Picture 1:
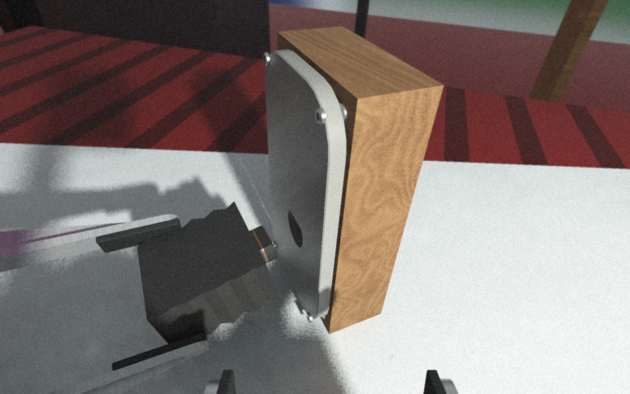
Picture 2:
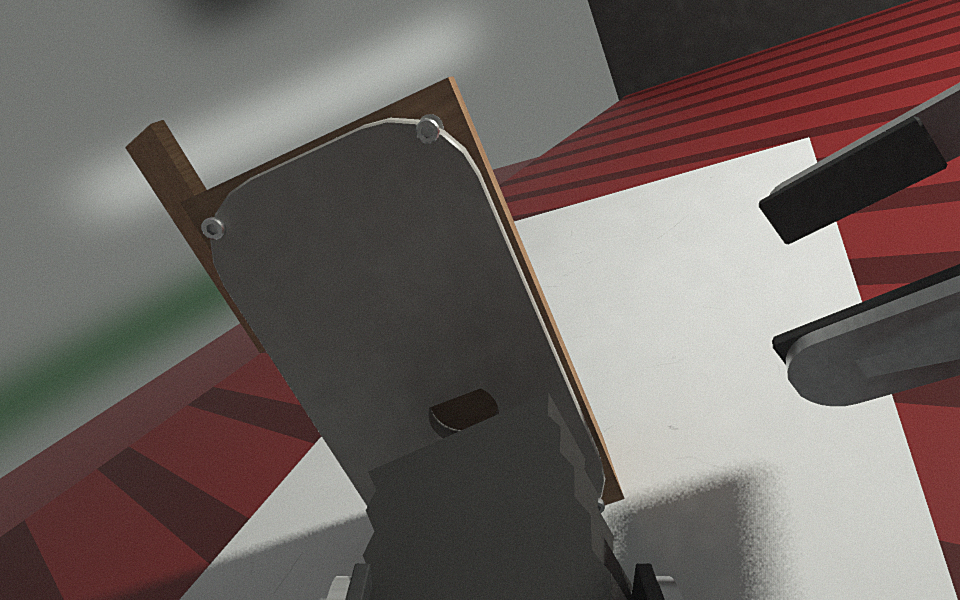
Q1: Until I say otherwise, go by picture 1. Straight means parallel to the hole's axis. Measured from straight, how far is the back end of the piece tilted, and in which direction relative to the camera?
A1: 6.3°, away from the camera
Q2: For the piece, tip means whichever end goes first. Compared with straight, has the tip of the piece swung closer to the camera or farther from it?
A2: closer
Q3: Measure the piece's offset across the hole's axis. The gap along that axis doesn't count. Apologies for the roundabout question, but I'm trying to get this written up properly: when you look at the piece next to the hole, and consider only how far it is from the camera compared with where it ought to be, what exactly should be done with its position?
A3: Move it farther from the camera
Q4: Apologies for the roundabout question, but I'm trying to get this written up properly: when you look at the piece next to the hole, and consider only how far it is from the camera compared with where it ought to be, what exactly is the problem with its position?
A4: It's too close to the camera
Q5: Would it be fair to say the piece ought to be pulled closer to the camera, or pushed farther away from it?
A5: pushed
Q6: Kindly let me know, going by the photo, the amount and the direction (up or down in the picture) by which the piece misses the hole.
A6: Down, 2.2 mm
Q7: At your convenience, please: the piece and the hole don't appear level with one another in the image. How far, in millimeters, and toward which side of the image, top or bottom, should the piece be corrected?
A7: Toward the top, 2.2 mm
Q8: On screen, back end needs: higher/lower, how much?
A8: Higher, 9.3°
